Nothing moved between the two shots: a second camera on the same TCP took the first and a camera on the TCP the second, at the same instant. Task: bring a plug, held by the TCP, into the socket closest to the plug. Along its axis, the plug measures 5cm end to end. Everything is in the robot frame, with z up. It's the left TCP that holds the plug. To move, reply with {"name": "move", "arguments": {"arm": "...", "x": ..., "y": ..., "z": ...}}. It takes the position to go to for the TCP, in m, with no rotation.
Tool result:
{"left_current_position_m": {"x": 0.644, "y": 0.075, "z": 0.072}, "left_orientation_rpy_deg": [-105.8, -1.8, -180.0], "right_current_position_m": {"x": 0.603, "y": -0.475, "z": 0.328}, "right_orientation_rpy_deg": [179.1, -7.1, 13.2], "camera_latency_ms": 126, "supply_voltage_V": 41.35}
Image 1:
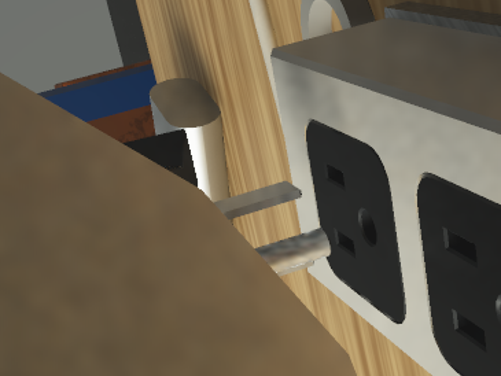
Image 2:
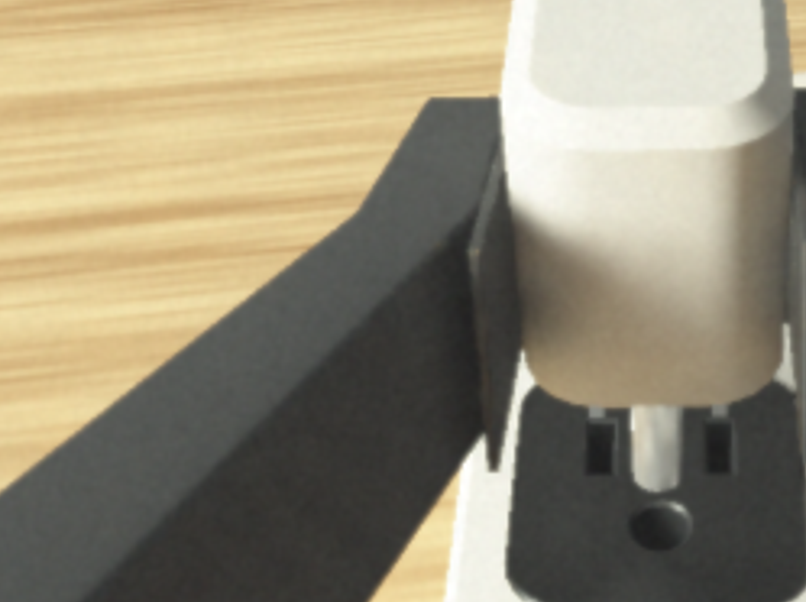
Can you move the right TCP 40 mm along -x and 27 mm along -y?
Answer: {"name": "move", "arguments": {"arm": "right", "x": 0.563, "y": -0.502, "z": 0.328}}
